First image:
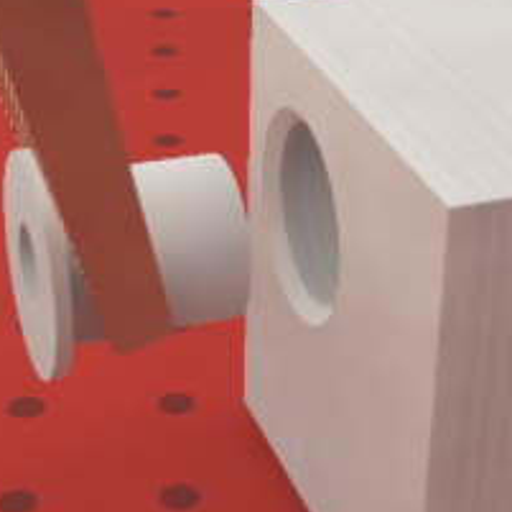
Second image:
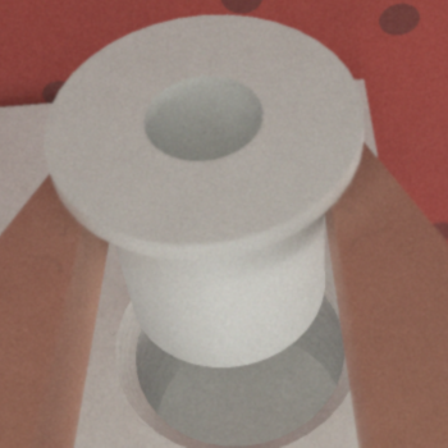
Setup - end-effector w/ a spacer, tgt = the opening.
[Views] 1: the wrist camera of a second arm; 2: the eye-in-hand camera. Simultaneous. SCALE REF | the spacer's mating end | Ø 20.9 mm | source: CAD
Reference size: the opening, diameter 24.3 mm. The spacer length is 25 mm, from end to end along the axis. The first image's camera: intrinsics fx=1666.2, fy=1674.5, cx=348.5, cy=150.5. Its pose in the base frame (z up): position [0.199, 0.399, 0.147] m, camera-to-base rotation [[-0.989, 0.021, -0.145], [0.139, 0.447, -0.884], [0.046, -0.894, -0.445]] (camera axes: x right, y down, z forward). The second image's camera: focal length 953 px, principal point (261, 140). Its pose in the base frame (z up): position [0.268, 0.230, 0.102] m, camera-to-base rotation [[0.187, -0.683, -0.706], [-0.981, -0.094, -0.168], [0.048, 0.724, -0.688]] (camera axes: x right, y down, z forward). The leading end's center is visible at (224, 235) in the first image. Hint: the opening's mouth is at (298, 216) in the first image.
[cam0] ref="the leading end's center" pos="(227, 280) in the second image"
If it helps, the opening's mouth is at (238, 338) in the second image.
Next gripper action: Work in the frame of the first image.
It's lined up and straight, so push it straight in.
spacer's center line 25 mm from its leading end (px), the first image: (28, 265)
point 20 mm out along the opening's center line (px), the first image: (148, 239)
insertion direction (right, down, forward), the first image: [0.92, -0.13, 0.36]
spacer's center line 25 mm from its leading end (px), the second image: (203, 117)
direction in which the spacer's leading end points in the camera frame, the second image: [0.06, 0.68, 0.73]
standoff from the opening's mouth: 10.2 mm
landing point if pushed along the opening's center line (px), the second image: (235, 331)
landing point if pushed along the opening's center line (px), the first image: (299, 223)
